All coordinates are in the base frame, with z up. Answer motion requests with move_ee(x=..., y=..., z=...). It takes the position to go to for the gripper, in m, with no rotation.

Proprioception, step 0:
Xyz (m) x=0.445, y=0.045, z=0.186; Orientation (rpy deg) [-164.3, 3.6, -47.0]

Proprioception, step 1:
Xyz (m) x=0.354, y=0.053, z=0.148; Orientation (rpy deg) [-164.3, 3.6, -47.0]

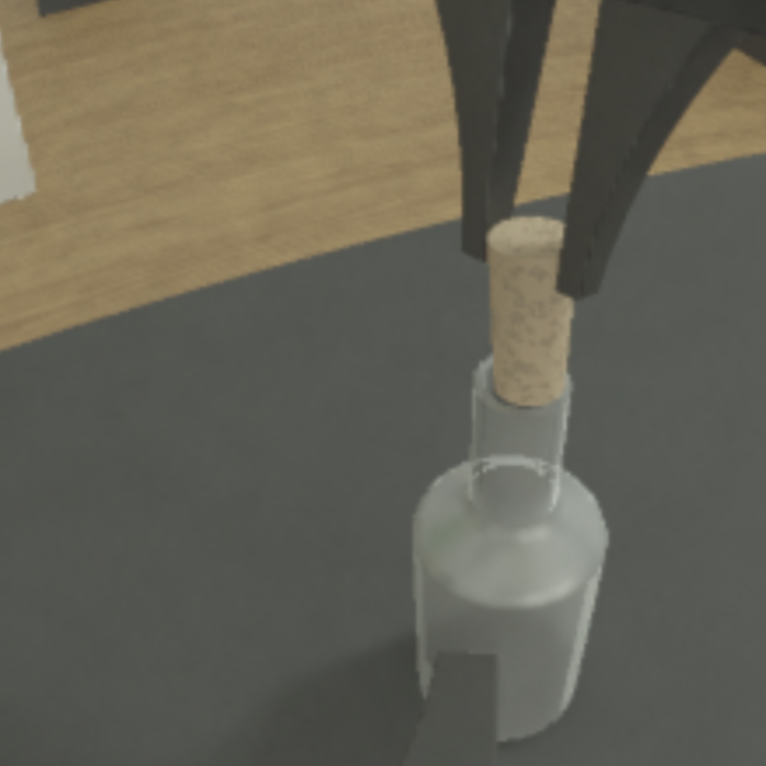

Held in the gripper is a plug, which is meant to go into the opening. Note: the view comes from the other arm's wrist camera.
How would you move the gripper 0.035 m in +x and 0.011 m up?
move_ee(x=0.389, y=0.053, z=0.159)
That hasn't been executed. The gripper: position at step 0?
x=0.445, y=0.045, z=0.186
